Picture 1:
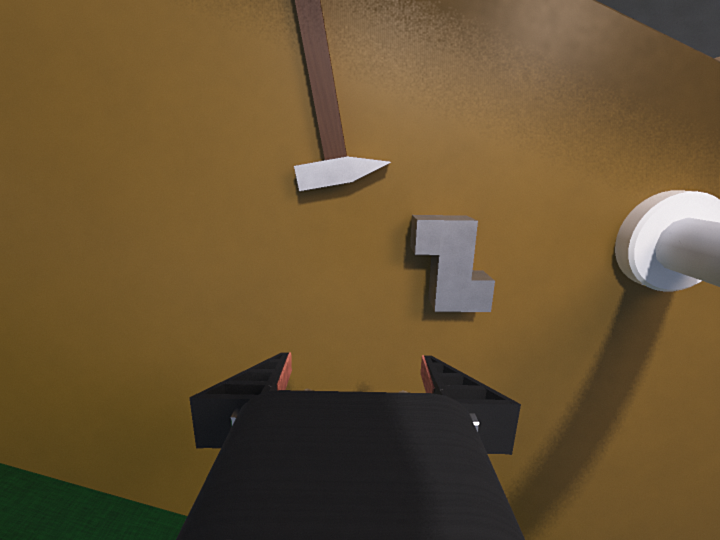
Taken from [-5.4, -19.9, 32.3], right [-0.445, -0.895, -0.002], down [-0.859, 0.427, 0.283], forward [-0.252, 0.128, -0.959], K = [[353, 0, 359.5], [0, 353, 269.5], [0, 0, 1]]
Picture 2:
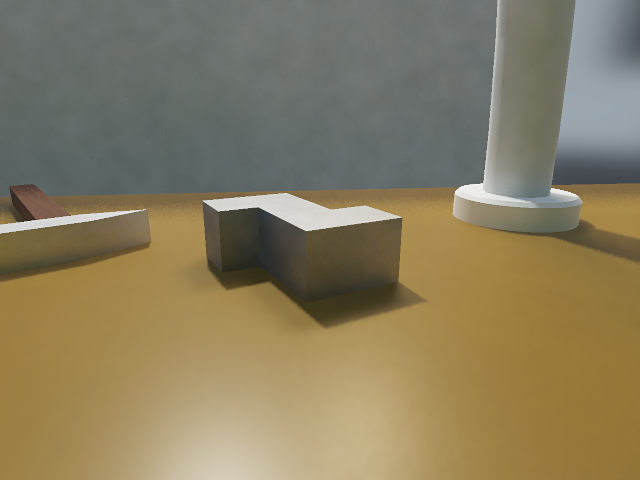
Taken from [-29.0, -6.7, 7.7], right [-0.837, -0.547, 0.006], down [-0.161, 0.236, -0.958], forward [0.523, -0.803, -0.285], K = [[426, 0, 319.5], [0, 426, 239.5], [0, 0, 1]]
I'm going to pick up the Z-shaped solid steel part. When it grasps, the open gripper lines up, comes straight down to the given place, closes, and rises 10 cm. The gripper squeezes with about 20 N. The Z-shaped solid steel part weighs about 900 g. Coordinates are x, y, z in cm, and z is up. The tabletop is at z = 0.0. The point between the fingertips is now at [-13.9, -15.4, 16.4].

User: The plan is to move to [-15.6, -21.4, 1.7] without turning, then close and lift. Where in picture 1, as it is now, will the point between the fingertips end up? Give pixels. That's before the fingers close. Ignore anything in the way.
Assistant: [425, 264]

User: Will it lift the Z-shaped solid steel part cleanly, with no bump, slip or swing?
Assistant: No

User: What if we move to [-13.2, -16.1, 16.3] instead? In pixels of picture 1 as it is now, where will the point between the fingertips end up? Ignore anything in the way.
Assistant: [362, 345]

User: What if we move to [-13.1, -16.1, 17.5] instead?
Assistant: [360, 356]

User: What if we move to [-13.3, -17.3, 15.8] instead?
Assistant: [384, 334]

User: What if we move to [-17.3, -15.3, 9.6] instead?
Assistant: [377, 350]
